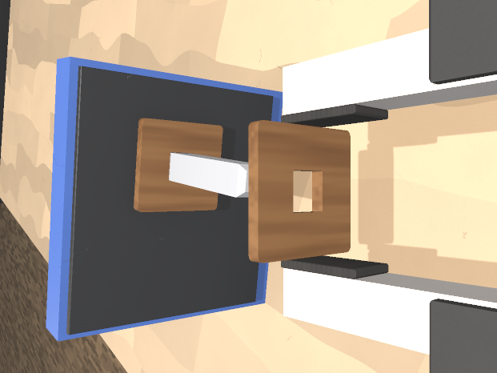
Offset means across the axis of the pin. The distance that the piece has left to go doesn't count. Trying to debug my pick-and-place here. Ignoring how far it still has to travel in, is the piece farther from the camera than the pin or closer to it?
Closer

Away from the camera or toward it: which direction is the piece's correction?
Away from the camera.

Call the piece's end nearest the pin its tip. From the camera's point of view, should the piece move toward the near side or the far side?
Toward the far side.

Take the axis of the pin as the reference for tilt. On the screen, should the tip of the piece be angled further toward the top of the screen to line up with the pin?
Yes

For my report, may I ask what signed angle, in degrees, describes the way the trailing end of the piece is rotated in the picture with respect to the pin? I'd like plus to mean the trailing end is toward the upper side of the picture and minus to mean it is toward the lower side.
+8°

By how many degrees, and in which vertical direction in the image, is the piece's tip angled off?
8° down
